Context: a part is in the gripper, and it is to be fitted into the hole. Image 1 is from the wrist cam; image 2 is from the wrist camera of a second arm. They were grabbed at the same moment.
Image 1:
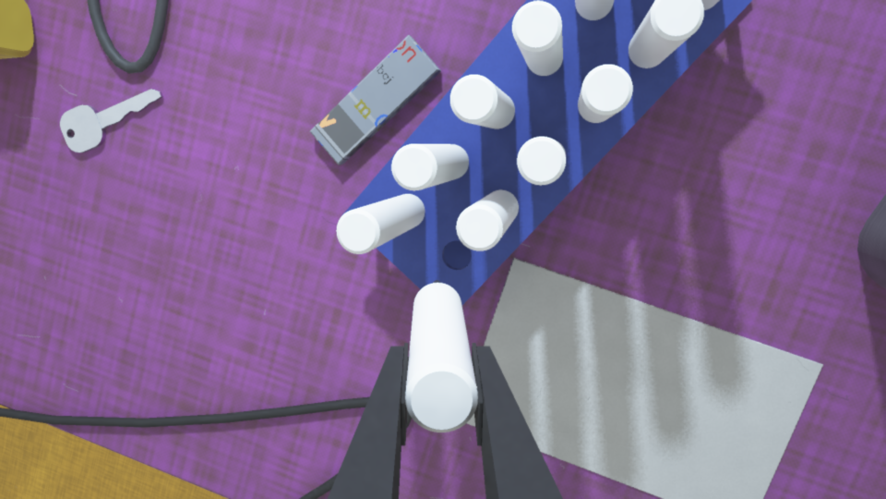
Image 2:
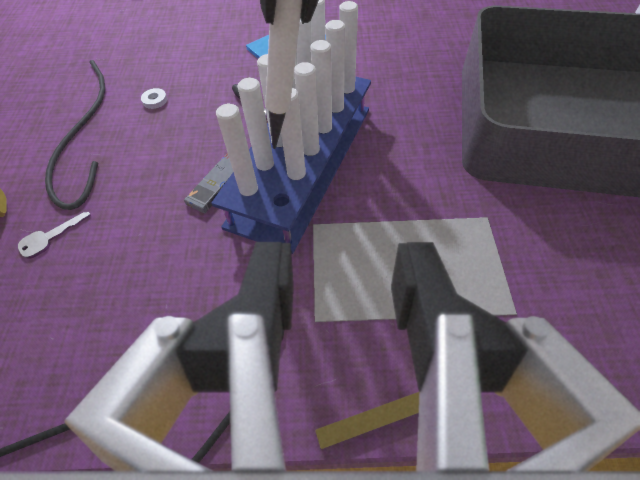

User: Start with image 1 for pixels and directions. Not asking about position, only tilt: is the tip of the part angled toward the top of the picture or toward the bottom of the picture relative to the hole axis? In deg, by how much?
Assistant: 1.3° up

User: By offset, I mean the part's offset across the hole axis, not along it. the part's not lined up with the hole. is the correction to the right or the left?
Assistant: to the left

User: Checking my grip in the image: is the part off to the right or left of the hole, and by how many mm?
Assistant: Right, 1.1 mm

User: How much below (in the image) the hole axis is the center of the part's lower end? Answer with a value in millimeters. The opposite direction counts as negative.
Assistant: 1.1

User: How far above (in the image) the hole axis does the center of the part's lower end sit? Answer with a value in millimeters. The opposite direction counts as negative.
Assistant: -1.1

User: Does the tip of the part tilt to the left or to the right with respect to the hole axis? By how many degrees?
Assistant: 11.0° left

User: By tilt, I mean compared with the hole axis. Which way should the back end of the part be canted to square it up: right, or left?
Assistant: It should be canted left.

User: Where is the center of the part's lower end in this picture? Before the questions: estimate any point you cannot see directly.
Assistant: (436, 283)

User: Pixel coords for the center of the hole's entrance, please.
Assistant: (456, 255)

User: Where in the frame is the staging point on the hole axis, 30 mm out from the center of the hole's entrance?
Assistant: (442, 269)

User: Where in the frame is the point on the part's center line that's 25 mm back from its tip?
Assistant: (437, 303)

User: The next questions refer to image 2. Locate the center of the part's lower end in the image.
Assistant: (274, 147)

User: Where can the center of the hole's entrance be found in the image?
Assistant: (281, 199)

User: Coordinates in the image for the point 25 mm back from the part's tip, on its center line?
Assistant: (277, 110)

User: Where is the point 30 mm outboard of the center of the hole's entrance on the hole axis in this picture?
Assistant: (275, 167)

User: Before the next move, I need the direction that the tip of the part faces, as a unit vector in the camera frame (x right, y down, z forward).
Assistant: [-0.15, 0.57, 0.81]

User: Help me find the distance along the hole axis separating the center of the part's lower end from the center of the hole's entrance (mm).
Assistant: 46.6

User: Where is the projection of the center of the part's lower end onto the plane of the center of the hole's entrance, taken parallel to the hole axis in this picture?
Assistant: (283, 200)

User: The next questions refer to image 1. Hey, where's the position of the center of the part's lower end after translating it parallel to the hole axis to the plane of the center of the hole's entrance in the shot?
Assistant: (459, 258)

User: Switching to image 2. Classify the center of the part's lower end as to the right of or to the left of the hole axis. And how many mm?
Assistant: 1.3 mm right

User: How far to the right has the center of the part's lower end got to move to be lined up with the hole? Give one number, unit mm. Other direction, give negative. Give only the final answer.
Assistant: -1.3
